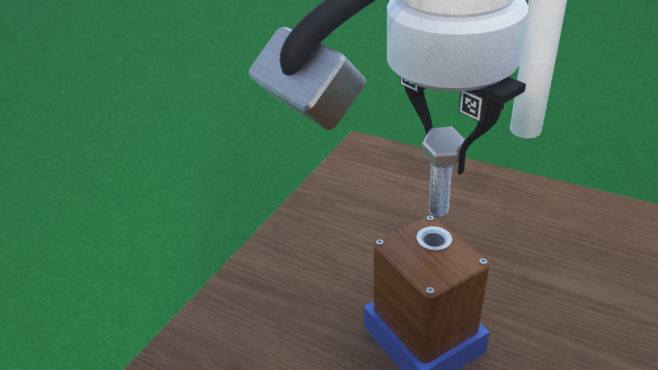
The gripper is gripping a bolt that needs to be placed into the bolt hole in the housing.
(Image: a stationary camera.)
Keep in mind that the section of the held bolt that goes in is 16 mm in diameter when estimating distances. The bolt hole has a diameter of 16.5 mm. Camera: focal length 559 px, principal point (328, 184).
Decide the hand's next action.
Swing the bolt's back end 18 degrees farther from the camera, pivoting on its leading end. Shift the bolt 1.5 mm left and 10.9 mm closer to the camera. Then slide it straight in.
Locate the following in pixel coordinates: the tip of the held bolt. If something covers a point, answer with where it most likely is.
(438, 209)
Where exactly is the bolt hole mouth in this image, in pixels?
(434, 237)
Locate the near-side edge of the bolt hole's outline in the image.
(433, 244)
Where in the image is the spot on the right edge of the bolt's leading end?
(447, 209)
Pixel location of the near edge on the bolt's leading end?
(437, 216)
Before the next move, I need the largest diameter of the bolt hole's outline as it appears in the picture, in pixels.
21 px
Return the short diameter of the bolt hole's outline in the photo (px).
14 px
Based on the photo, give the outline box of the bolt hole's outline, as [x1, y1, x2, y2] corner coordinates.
[423, 231, 444, 244]
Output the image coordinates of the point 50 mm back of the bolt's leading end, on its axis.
(441, 172)
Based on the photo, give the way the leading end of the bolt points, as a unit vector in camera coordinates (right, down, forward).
[0.12, 0.57, 0.81]
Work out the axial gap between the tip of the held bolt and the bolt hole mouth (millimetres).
21.4 mm
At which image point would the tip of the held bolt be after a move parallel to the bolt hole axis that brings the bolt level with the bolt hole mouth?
(436, 229)
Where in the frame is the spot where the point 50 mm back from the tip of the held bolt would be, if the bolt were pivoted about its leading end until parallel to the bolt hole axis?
(443, 157)
